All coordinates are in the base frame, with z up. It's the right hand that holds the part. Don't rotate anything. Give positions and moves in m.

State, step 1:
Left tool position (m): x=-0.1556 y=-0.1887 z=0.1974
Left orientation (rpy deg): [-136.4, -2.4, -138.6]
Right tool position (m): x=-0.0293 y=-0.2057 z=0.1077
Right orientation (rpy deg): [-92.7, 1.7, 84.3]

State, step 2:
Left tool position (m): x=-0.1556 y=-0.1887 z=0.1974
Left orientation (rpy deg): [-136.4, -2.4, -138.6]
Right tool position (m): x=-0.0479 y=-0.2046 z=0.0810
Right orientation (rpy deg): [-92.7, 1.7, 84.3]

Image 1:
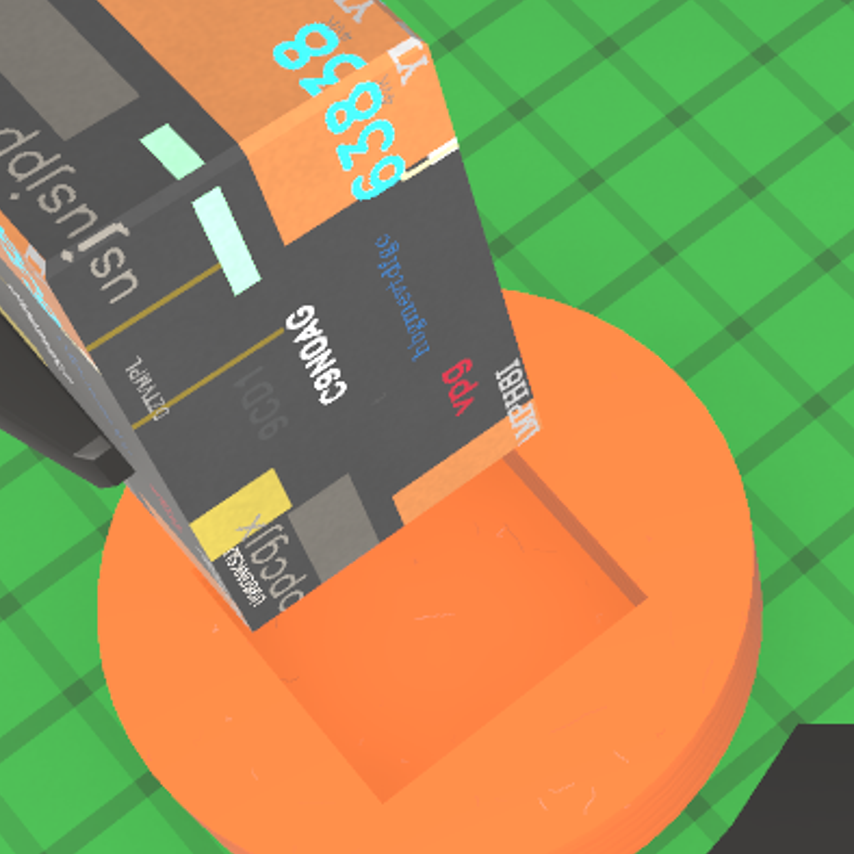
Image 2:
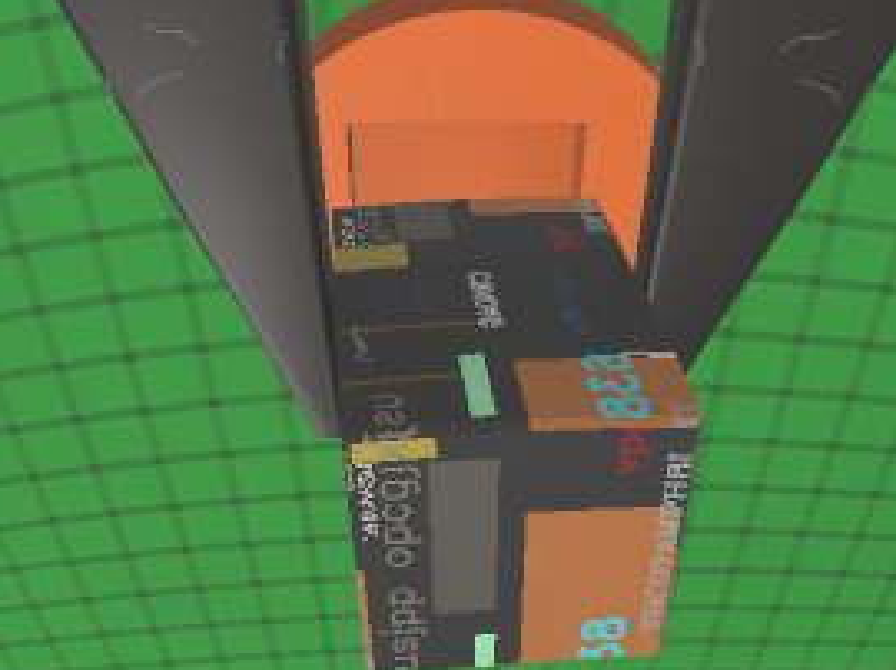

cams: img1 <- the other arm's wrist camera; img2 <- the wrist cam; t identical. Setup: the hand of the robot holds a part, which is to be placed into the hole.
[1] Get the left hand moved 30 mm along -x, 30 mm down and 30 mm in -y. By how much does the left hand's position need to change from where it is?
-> x=-0.0300 y=-0.0300 z=-0.0300
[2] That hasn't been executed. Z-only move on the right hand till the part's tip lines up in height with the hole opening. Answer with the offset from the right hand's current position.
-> x=0.0000 y=0.0000 z=-0.0390
